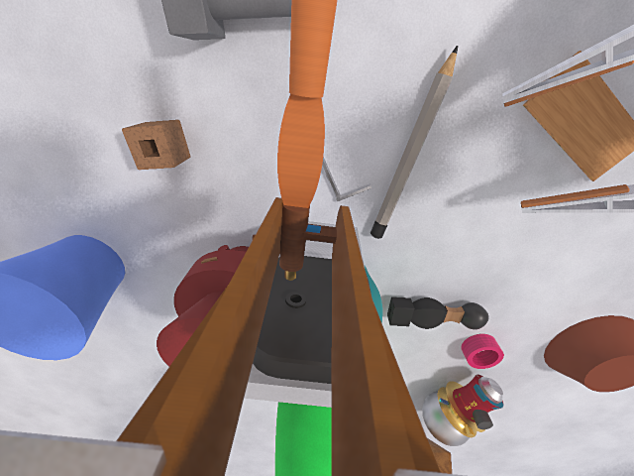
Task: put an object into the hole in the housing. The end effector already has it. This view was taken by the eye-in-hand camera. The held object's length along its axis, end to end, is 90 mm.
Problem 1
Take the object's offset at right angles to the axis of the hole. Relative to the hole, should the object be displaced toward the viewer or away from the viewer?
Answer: Away from the viewer
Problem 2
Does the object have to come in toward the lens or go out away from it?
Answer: out
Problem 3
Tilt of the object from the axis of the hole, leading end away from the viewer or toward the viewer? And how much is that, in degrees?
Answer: Away, 3°
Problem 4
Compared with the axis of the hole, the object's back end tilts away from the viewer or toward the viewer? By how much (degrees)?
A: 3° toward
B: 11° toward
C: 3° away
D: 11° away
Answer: A
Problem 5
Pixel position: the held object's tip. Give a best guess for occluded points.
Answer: (290, 276)
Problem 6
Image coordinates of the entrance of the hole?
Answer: (296, 298)
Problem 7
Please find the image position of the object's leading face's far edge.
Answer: (290, 273)
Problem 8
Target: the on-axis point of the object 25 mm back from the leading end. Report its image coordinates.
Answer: (295, 212)
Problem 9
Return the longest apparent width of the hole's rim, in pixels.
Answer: 12 px
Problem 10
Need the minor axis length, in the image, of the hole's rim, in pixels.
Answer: 8 px
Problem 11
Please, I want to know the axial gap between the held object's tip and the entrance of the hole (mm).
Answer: 10.7 mm
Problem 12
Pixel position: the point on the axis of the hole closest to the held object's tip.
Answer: (298, 275)
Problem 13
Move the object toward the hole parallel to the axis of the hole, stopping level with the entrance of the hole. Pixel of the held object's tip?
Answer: (288, 300)
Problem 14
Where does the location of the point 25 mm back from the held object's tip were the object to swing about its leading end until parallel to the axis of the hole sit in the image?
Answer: (296, 210)
